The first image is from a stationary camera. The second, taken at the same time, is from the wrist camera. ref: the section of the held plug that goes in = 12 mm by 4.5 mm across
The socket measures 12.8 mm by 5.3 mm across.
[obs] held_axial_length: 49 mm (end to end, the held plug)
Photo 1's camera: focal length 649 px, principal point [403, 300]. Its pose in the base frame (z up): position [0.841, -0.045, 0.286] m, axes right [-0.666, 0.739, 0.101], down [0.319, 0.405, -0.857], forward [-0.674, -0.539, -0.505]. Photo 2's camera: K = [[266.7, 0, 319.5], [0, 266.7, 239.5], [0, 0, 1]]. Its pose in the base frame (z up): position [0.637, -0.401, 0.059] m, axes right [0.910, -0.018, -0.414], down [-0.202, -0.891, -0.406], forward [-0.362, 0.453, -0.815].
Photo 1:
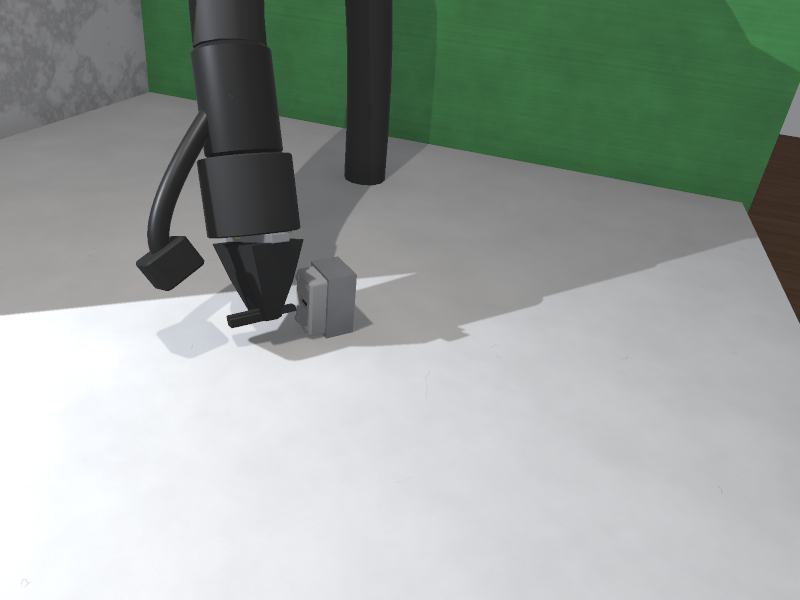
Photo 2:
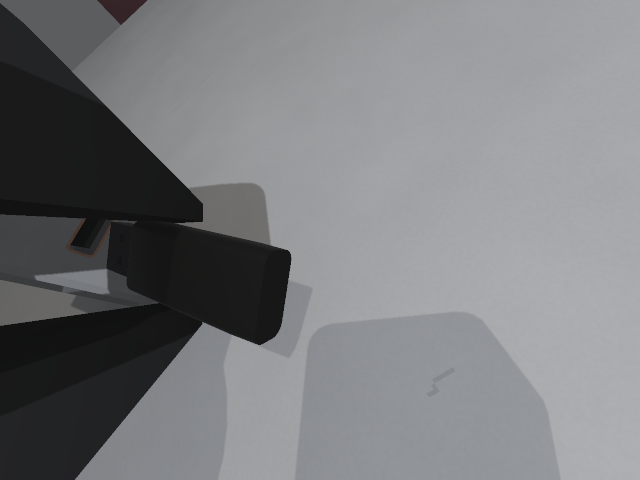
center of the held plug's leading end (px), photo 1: [294, 306]
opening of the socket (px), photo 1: [303, 302]
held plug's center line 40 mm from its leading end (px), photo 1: [241, 319]
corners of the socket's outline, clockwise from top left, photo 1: [300, 295], [307, 303], [306, 309], [300, 301]
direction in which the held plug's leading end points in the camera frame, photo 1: [0.90, -0.22, 0.39]
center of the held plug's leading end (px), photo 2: [118, 245]
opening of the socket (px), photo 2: [93, 229]
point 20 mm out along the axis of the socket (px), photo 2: [136, 233]
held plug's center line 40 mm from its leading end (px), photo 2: [234, 283]
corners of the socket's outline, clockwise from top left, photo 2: [95, 202], [116, 212], [92, 256], [68, 248]
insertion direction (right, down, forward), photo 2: [-0.88, -0.06, 0.48]
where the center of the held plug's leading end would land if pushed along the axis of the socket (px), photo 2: [105, 243]
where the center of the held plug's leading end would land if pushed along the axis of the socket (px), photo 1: [302, 305]

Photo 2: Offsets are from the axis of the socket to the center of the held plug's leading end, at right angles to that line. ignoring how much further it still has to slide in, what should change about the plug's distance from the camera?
make it closer

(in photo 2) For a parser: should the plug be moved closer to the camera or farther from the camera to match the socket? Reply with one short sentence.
It should be moved closer to the camera.

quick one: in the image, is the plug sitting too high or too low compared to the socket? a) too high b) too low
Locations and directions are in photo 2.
b

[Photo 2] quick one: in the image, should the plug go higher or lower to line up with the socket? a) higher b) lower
a

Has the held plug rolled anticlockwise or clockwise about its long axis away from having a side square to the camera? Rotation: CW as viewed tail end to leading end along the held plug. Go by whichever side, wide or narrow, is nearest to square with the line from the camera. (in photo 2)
anticlockwise

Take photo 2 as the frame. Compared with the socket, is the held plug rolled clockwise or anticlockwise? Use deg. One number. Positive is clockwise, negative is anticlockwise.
-24

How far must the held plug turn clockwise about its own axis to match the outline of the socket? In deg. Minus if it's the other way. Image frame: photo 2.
24

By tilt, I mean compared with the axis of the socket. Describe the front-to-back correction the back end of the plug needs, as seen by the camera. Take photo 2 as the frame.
Leaning toward the camera

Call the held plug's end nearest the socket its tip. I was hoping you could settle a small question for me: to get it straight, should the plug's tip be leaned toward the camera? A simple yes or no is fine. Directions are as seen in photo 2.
No

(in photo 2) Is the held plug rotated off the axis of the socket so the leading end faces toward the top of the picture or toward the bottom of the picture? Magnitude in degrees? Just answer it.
up, 6°

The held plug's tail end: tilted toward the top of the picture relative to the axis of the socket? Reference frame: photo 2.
no
